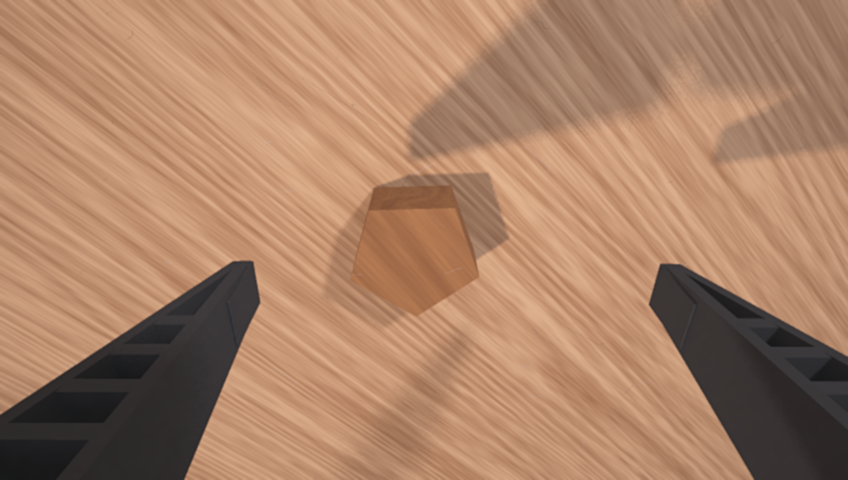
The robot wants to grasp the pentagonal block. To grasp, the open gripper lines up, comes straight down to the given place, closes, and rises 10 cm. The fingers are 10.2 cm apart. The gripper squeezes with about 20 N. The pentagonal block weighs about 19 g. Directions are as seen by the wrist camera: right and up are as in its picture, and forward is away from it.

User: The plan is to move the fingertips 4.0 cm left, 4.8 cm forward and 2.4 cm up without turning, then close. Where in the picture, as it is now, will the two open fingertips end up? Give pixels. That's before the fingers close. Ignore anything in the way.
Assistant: (192, 201) and (478, 203)

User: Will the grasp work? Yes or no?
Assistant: No
